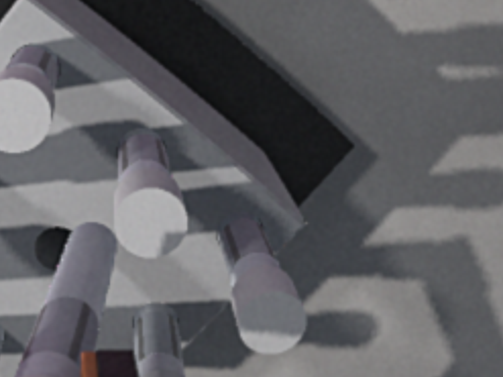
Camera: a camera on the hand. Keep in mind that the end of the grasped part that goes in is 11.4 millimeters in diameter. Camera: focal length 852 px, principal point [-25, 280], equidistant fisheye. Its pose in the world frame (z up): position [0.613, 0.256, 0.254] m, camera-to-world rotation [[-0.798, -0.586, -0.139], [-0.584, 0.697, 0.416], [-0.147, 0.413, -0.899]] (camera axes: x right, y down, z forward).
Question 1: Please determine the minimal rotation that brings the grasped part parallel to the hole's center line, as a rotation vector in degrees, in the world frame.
[2, -5, 0]

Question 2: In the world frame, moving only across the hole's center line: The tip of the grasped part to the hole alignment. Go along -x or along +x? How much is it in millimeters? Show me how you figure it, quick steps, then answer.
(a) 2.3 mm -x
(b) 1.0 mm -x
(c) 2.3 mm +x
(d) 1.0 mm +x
Move right ≈ -8.1 mm, along [-0.84, -0.55, 0.00]
Move farther from the camera ≈ 8.1 mm, along [-0.55, 0.84, 0.00]
x: -8.1 × -0.84 + 8.1 × -0.55 = 2.3 mm
Final answer: c

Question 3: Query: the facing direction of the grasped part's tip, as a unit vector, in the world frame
[-0.08, -0.04, -1.00]

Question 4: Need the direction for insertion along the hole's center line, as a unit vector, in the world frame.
[0.00, 0.00, -1.00]

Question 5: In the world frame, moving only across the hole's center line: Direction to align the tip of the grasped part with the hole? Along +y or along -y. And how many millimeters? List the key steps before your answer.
Move right ≈ -8.1 mm, along [-0.84, -0.55, 0.00]
Move farther from the camera ≈ 8.1 mm, along [-0.55, 0.84, 0.00]
y: -8.1 × -0.55 + 8.1 × 0.84 = 11.3 mm
Final answer: +y, 11.3 mm

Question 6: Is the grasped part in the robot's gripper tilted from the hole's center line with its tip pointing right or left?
right

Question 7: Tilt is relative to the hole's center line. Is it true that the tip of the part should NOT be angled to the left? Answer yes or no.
no

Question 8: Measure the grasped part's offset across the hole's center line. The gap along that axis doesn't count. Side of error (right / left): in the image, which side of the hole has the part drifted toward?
Right

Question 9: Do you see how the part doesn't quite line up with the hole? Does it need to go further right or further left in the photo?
It needs to go further left.

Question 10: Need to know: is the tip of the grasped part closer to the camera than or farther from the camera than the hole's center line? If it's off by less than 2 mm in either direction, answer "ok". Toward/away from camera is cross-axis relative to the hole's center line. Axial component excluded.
closer

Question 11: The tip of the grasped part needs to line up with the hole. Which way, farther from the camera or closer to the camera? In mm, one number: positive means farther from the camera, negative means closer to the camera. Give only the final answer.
8.1
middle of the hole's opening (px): [58, 249]
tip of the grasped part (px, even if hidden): [93, 244]
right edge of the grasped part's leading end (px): [115, 247]
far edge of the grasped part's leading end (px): [90, 264]
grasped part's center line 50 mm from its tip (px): [62, 345]
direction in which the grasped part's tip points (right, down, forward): [0.23, -0.39, 0.89]
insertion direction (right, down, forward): [0.15, -0.41, 0.90]
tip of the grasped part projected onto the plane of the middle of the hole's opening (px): [94, 221]
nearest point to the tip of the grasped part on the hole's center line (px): [54, 272]
